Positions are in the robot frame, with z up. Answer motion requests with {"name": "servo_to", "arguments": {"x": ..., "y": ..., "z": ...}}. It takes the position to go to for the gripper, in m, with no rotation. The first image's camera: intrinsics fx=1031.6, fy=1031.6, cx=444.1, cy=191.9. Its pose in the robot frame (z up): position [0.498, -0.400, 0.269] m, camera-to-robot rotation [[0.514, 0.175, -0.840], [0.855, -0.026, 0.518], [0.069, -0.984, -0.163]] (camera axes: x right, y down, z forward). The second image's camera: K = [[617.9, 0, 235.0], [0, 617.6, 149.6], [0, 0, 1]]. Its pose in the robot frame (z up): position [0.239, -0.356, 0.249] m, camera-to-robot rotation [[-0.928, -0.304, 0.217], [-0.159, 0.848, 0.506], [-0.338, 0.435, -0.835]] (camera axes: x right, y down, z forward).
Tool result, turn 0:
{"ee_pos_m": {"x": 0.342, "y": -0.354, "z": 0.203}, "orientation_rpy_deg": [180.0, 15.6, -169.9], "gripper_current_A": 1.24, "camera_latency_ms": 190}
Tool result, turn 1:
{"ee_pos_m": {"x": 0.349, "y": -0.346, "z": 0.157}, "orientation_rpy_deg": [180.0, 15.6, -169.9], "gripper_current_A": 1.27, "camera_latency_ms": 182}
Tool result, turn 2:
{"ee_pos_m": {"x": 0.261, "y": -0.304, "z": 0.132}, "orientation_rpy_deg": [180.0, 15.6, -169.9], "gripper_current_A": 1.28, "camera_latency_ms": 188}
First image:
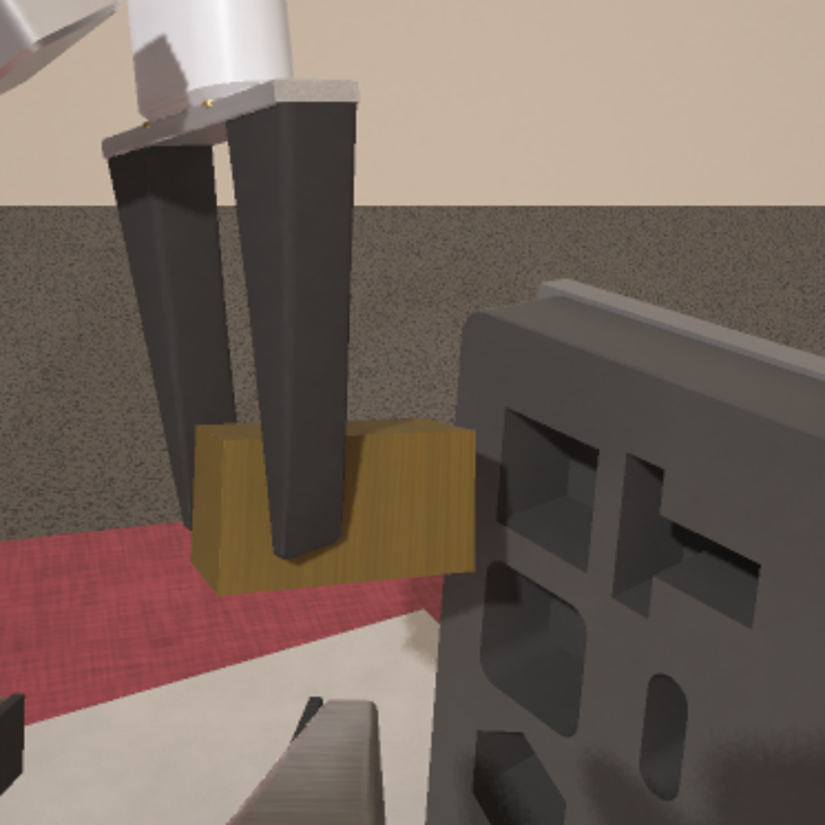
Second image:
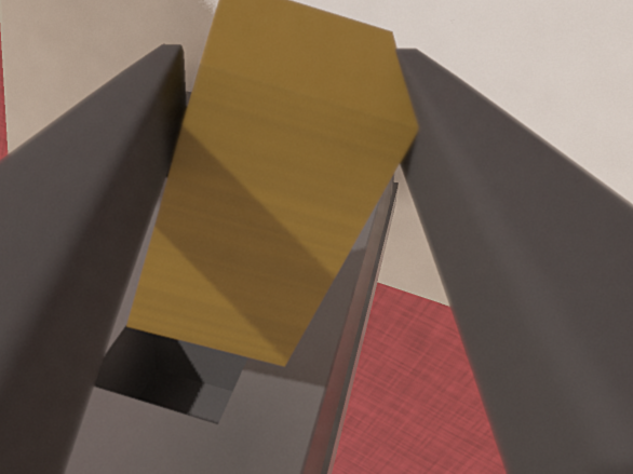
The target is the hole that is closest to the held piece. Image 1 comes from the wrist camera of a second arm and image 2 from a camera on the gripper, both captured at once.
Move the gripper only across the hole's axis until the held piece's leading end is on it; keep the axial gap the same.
{"name": "servo_to", "arguments": {"x": 0.273, "y": -0.302, "z": 0.130}}
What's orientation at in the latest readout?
[180.0, 15.6, -169.9]
